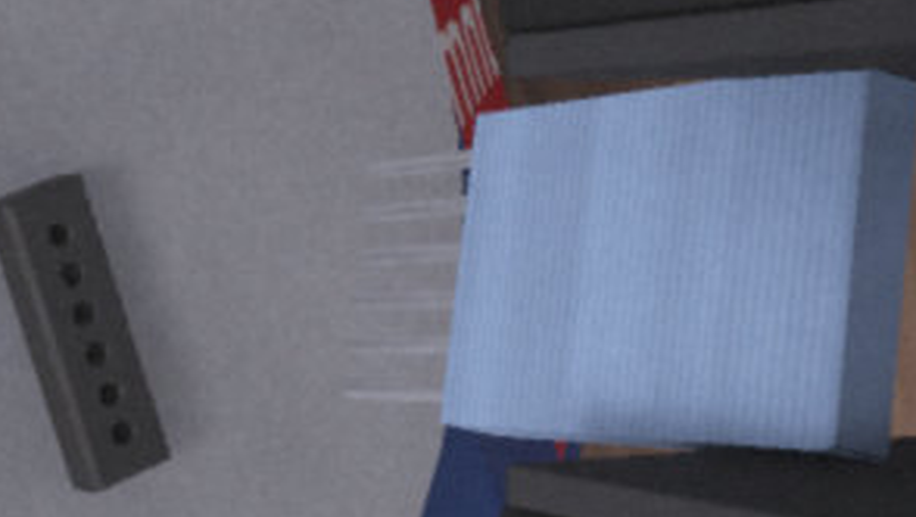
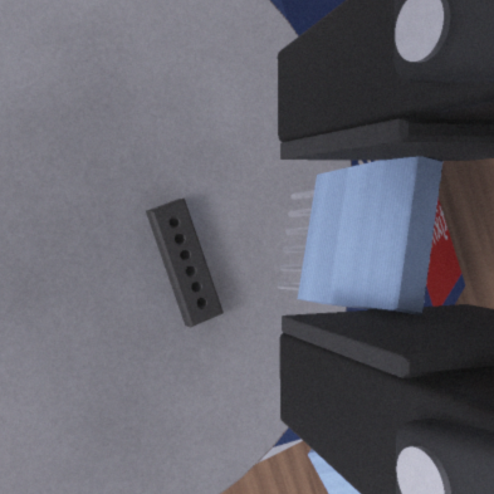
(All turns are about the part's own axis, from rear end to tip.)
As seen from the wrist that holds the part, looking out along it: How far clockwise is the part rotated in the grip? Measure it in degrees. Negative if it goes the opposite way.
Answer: +13.1
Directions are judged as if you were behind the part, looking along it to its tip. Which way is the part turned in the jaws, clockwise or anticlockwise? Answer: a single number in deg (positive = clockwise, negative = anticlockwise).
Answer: +13.1
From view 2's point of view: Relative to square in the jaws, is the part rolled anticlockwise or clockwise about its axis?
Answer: Clockwise
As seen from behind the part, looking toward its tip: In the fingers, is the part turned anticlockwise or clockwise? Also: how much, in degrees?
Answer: Clockwise, 13.1°
